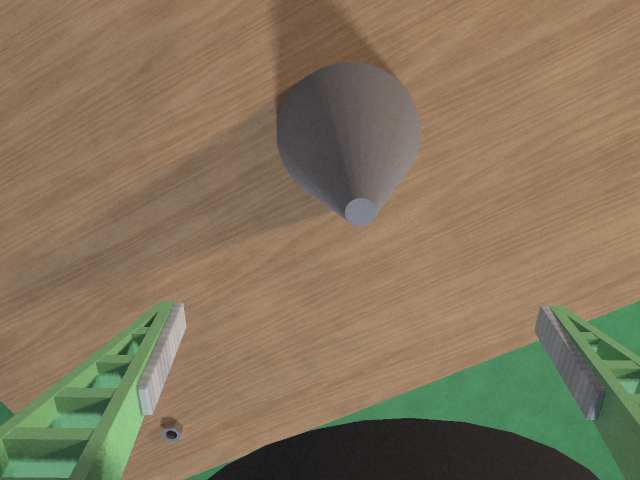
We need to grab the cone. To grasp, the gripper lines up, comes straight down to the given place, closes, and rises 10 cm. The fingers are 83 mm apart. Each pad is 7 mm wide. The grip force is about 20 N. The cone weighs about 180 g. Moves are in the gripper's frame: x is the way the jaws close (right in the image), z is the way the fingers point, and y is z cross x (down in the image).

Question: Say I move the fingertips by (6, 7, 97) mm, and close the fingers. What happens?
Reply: It's held firmly, and lifts cleanly.
